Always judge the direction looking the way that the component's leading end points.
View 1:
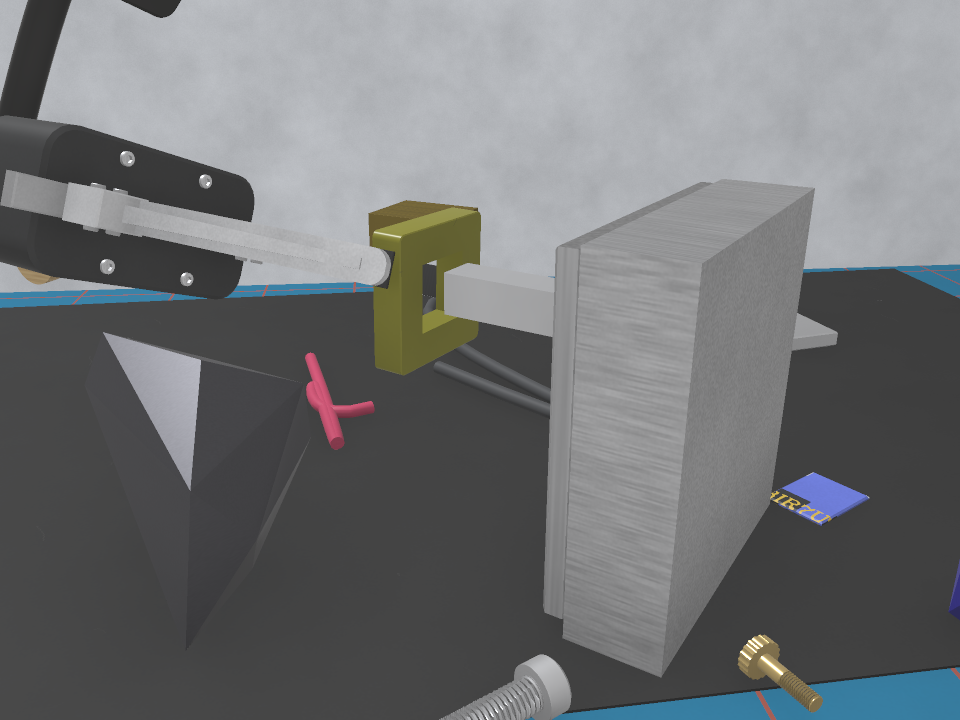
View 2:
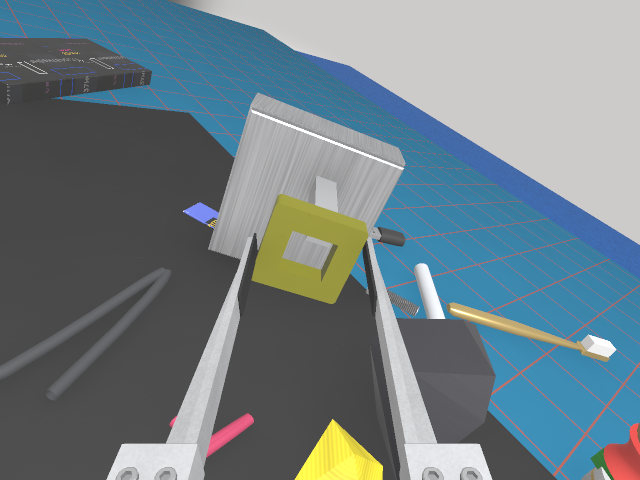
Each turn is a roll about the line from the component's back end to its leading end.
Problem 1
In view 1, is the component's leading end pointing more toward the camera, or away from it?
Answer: toward
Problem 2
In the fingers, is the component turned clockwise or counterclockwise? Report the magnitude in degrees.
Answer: 21 degrees clockwise
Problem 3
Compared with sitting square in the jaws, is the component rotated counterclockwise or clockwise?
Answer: clockwise
